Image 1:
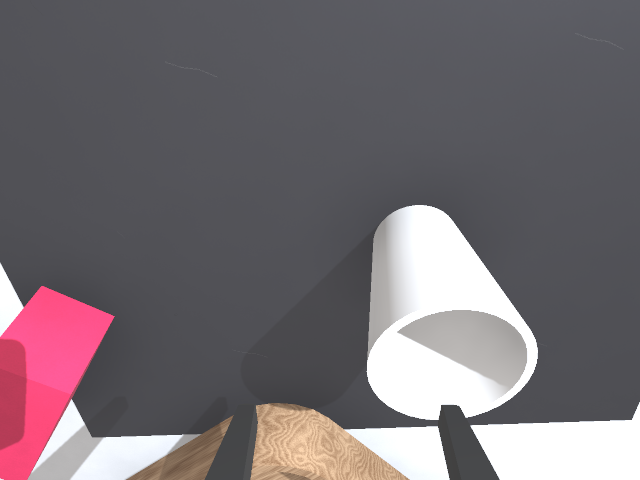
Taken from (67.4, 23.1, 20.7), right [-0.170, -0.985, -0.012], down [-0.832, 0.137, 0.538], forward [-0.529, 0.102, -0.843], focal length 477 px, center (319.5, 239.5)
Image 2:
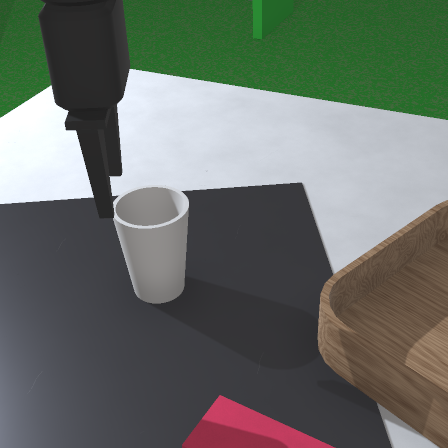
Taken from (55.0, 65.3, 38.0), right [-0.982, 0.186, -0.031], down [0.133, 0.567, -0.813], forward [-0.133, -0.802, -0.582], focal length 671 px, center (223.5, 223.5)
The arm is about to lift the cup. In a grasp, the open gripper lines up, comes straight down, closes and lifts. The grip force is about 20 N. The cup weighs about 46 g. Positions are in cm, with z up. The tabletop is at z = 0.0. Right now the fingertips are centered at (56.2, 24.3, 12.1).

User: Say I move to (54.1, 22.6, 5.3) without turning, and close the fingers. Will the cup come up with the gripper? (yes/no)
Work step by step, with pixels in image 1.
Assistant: Open fingertips: (329, 305) and (451, 305)
Their height above the table: 5.3 cm
Way in: clear.
The fingers overlap it by 3.1 cm from their tips.
Width at the pads: 0.5 cm
Once gripped, the pads press on it about 10° from head-on.
Weight: about 46 g
Center of mass: (429, 291), 2.7 cm horizontally from the middle of where it's gripped
The pads can hold that.
Answer: yes
